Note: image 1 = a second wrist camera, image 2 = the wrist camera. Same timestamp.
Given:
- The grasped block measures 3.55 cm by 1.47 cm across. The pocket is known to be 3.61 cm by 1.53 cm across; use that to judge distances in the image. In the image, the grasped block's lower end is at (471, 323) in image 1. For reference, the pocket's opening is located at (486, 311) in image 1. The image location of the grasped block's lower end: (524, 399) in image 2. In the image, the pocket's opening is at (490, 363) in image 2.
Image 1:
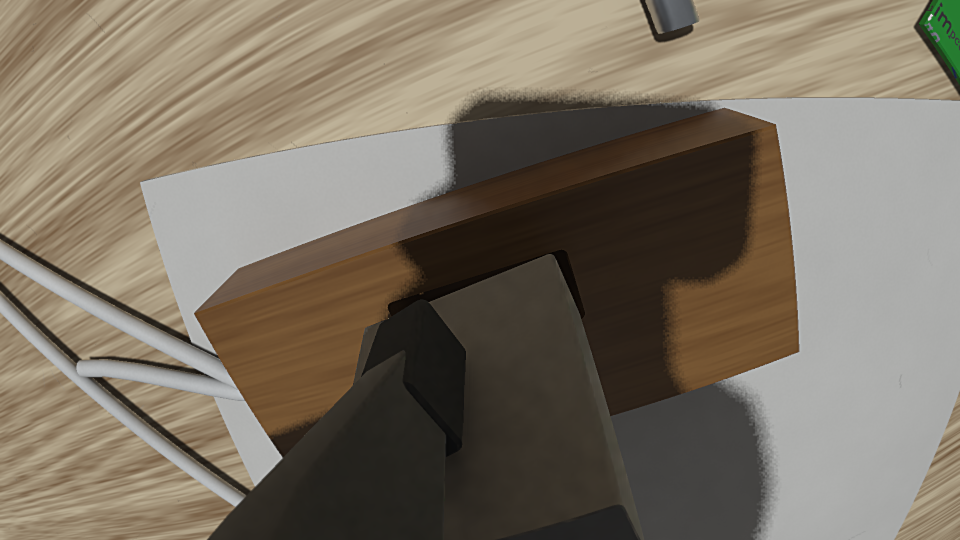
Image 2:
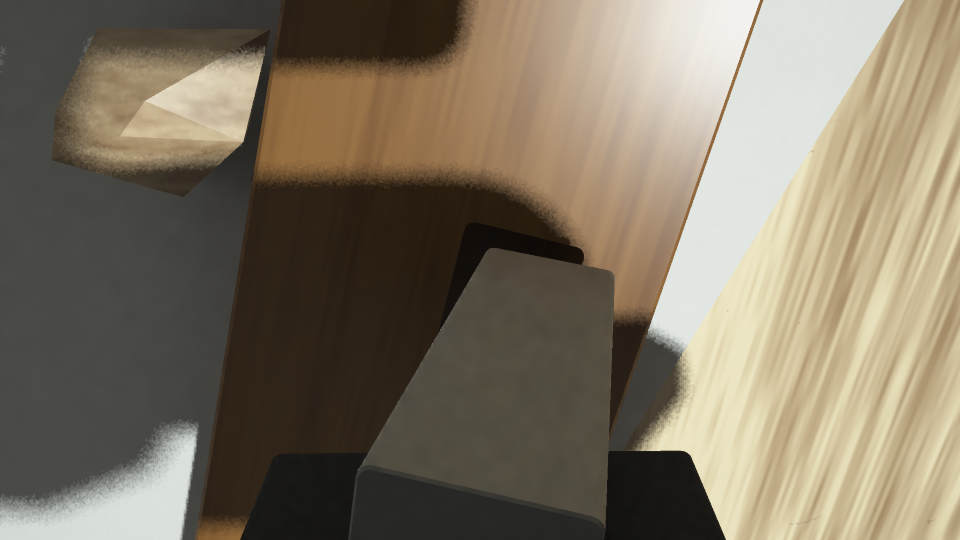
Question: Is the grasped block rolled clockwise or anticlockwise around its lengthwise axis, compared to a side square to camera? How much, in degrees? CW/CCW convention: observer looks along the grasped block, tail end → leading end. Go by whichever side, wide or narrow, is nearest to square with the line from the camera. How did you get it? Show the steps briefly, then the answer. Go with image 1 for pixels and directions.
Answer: Across its leading end, its midline runs from (383, 356) to (567, 285)
Square to the camera, that would run from (370, 326) to (573, 318)
So it's rolled about 23° anticlockwise
So: anticlockwise, 23 degrees
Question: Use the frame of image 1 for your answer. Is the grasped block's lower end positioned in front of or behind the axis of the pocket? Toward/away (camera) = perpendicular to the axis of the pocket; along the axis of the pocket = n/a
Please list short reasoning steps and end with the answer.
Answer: Image 1: leading end at (471, 323), pocket at (486, 311)
Image 2: leading end at (524, 399), pocket at (490, 363)
Let g be the gap along the axis, d the offset away from image 1's camera, and s the offset to the right in image 1
s ≈ -2.6 mm
In image 1 it looks 2.2 mm out along the axis: 0.46 g + 0.89 d + 0.02 s = 2.2
In image 2 it looks 4.3 mm out along the axis: 0.44 g - 0.52 d + 0.73 s = 4.3
Solving: g = 10.6 mm, d = -2.9 mm
So: in front
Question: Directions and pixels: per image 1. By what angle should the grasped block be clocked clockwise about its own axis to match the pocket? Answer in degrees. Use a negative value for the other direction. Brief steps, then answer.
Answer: Across its leading end, its midline runs from (383, 356) to (567, 285)
Matched to the pocket, that would run from (379, 350) to (570, 293)
So it's rolled about 5° anticlockwise
So: +5
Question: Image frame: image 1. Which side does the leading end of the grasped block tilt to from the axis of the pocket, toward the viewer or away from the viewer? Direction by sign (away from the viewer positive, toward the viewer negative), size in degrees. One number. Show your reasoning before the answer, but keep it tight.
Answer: If it were straight, the grasped block would be seen about 29° from end-on
It's seen about 37° from end-on
Its tail end leans 37 - 29 = 8° away from the viewer, so its leading end points toward the viewer
So: -8
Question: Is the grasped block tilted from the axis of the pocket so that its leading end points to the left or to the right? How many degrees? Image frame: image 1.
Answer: left, 3 degrees
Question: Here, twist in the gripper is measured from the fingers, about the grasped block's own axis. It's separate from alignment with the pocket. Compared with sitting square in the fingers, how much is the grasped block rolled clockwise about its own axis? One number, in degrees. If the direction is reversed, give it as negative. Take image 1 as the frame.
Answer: +9
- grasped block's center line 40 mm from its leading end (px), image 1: (480, 524)
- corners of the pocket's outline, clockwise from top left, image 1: (385, 303), (565, 247), (586, 317), (415, 367)
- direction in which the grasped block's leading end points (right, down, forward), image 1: [-0.04, -0.53, 0.85]
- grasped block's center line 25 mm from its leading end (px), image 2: (491, 523)
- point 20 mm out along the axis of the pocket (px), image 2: (490, 444)
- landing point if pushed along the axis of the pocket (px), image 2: (521, 360)
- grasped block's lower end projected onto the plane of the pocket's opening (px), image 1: (473, 296)
